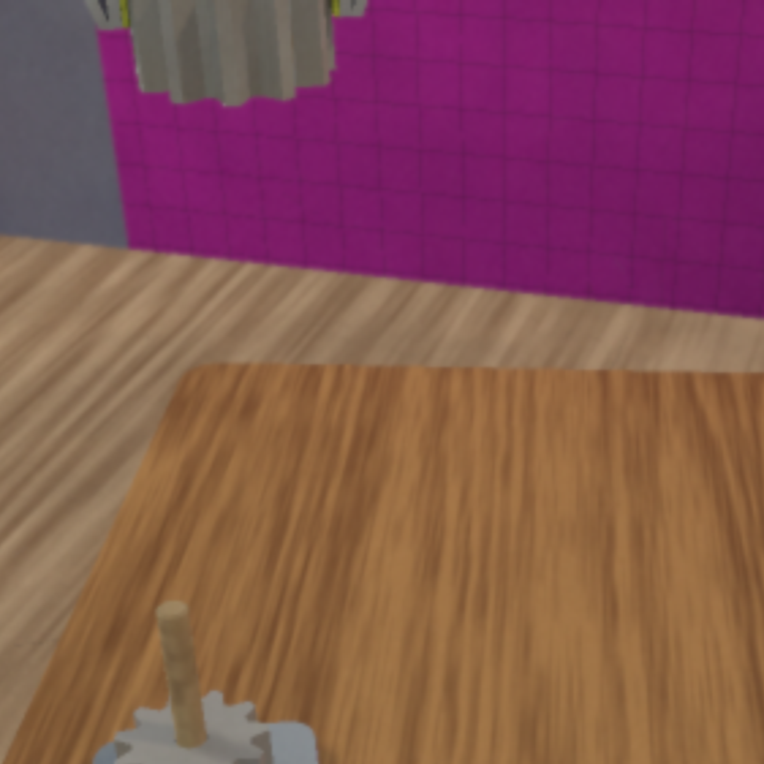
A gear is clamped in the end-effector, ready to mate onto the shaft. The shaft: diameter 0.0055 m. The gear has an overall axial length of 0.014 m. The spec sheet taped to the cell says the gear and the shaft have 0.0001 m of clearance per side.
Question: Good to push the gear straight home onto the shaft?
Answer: Not yet. Shift the gear 0.0199 m left and 0.0052 m to the near side. Then slide it straight on.
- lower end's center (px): [236, 74]
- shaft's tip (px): [171, 607]
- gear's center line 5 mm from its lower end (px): [232, 38]
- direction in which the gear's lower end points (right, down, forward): [0.01, 0.80, 0.59]
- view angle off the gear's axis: 73.8°
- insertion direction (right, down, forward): [0.01, 0.81, 0.59]
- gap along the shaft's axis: 0.0862 m
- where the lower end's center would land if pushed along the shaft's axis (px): [285, 577]
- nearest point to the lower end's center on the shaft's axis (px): [93, 95]
